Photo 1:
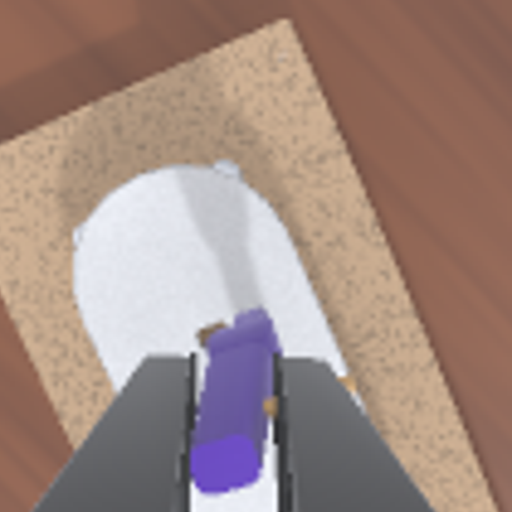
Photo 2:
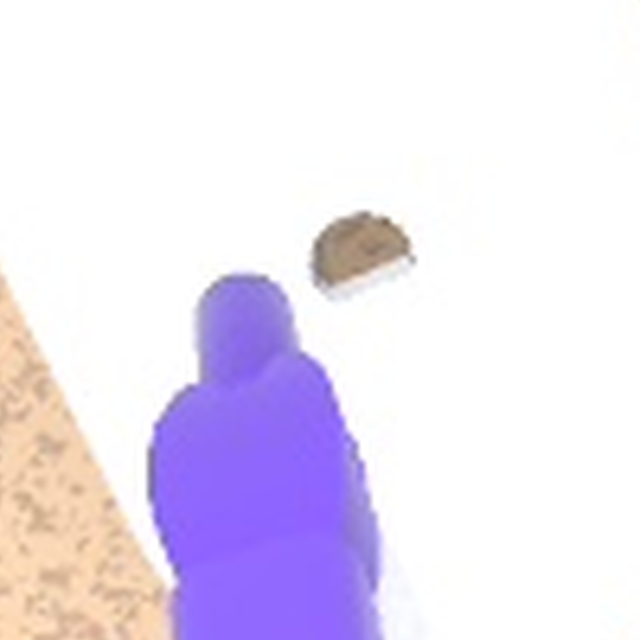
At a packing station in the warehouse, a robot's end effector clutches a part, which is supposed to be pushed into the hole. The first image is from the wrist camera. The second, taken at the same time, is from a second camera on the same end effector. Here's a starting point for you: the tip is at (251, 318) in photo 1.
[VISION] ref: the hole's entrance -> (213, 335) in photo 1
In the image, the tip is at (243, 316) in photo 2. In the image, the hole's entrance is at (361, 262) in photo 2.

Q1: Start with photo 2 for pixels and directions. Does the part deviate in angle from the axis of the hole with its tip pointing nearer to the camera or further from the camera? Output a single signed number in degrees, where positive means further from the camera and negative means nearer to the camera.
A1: 0
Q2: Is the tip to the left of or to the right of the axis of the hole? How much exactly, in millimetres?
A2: Left, 5.5 mm
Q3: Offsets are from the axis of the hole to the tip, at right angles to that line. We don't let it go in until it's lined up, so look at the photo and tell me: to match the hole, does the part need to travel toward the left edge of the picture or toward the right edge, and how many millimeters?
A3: Toward the right edge, 5.5 mm
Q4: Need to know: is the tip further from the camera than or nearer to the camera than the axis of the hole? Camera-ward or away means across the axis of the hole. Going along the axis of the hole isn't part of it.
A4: Further
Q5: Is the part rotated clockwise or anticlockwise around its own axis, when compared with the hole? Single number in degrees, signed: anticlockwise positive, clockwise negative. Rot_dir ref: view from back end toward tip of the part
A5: -6
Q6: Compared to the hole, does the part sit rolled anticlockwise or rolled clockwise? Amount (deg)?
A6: Clockwise, 6°
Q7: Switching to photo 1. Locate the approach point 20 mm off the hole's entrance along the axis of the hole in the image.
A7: (202, 369)
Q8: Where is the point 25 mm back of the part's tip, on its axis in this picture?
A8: (244, 360)
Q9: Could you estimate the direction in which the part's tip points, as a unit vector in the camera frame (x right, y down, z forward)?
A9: [0.07, -0.17, 0.98]
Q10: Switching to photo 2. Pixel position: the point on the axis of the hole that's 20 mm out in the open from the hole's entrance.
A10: (394, 438)
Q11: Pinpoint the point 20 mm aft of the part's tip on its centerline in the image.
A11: (262, 498)
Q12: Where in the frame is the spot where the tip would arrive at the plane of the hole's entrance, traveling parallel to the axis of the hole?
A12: (243, 315)
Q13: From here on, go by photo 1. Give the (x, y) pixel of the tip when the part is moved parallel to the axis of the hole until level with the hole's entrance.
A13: (251, 318)
